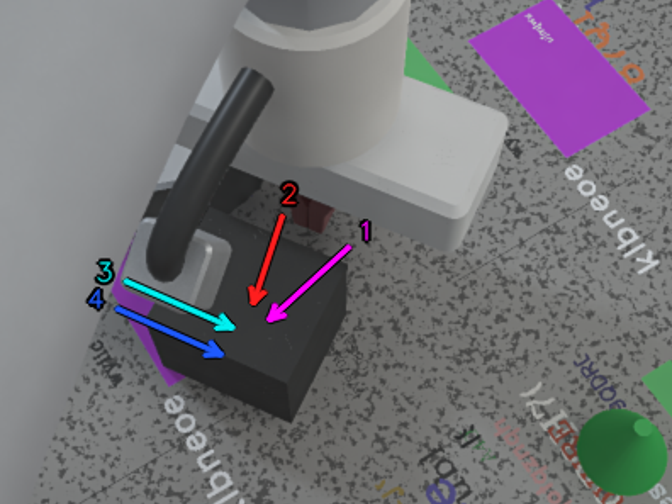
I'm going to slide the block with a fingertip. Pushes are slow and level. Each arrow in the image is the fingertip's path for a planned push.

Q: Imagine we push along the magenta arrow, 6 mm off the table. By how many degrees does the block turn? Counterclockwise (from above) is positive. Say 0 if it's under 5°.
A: 0
